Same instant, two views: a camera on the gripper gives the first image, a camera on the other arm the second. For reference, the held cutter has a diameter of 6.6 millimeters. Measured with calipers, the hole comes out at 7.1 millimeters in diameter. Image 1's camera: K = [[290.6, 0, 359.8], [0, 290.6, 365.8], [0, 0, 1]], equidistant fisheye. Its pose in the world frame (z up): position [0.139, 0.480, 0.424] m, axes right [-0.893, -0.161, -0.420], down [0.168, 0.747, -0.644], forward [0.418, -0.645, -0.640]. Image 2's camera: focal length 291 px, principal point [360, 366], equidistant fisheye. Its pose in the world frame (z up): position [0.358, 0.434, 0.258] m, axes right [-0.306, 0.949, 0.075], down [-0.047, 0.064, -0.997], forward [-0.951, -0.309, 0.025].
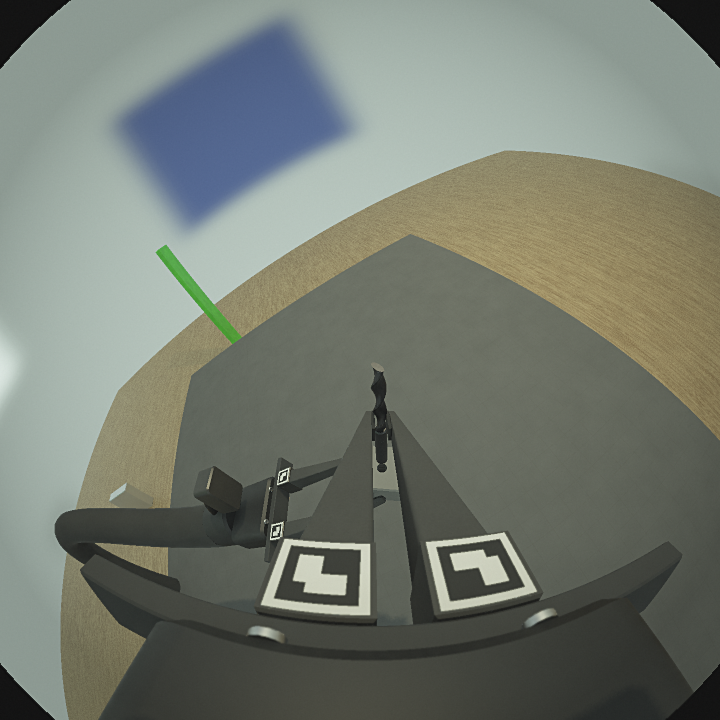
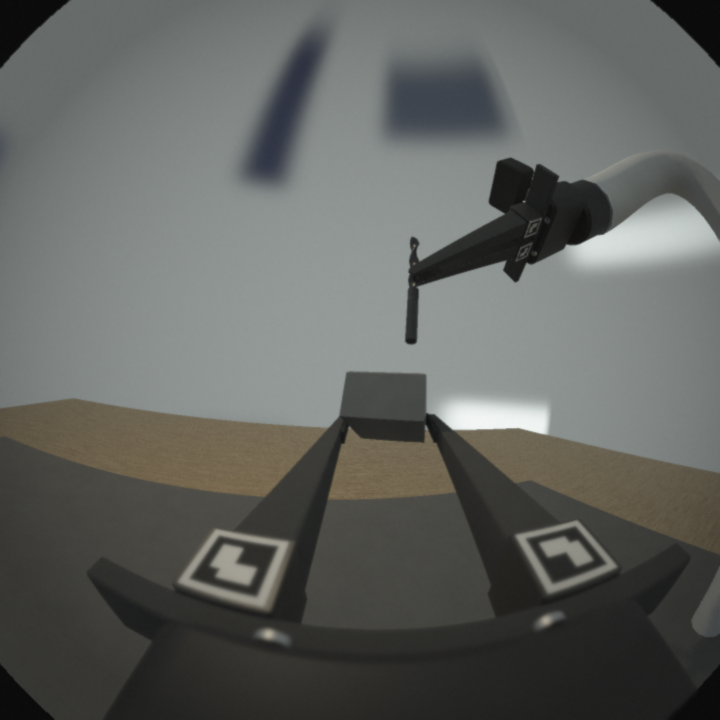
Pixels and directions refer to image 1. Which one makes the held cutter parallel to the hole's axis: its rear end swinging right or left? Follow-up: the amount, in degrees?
right, 3°

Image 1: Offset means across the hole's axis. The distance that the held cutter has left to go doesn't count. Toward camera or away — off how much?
7.2 mm toward the camera.

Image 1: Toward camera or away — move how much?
7.2 mm away from the camera.

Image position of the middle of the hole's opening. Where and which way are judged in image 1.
[381, 467]

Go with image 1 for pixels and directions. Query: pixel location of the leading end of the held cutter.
[381, 459]

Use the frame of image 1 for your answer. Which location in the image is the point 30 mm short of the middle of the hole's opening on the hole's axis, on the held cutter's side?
[384, 447]

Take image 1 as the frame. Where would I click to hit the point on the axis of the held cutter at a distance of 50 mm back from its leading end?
[379, 411]

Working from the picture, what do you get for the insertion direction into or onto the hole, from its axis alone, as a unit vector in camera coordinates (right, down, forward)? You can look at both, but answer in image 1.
[0.02, 0.70, 0.71]

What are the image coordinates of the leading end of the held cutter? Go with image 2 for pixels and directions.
[410, 342]

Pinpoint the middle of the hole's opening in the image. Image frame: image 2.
[393, 391]

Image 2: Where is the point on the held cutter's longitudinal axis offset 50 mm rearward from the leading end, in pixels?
[414, 270]

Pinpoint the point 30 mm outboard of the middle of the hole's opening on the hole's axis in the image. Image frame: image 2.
[397, 339]

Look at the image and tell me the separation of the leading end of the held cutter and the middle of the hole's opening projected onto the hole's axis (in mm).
27.6 mm

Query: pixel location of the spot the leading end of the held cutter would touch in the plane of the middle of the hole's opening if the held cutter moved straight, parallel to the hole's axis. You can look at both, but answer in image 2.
[407, 391]

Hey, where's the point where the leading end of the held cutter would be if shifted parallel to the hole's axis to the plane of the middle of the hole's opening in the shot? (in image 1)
[380, 477]

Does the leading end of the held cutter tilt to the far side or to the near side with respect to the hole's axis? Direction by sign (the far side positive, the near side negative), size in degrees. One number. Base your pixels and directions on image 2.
3

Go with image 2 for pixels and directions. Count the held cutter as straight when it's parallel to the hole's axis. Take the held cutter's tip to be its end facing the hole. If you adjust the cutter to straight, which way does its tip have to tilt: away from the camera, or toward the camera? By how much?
Toward the camera, 3 degrees
